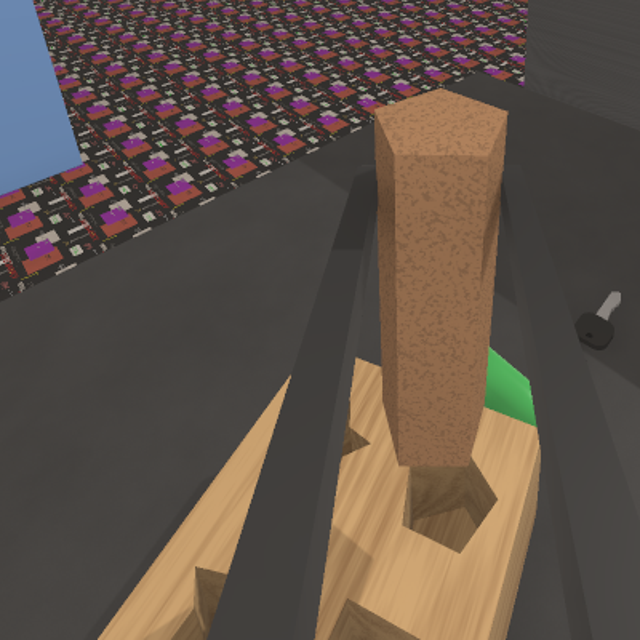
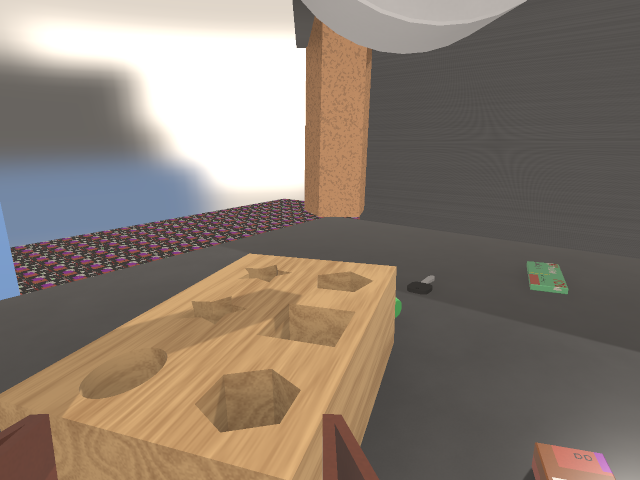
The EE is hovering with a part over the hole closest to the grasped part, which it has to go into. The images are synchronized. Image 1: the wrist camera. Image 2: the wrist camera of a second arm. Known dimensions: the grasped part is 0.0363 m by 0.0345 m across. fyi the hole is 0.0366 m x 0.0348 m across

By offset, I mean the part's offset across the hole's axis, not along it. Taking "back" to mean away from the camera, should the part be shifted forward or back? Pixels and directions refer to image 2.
back
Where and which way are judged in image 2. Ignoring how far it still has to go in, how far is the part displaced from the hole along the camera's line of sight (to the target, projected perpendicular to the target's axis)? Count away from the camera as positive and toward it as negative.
-1 mm
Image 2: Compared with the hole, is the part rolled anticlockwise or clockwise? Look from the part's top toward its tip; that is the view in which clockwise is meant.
anticlockwise
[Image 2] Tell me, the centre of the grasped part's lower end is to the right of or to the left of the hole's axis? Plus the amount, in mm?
4 mm left
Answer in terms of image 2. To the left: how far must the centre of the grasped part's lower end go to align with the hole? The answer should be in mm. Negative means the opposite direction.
-4
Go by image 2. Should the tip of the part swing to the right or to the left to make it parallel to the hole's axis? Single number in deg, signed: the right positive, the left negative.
2
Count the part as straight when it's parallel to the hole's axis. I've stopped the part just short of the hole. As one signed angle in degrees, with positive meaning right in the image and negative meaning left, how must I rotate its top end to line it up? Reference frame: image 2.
-2°
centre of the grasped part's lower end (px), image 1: (433, 418)
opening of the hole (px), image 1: (447, 494)
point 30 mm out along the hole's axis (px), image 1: (446, 443)
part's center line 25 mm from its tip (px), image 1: (434, 369)
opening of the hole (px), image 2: (342, 281)
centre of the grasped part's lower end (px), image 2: (335, 211)
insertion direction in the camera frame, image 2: [0.02, 0.97, 0.25]
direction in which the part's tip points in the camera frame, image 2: [-0.02, 0.96, 0.26]
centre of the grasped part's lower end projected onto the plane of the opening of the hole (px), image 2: (335, 281)
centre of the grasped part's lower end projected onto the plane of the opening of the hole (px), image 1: (435, 497)
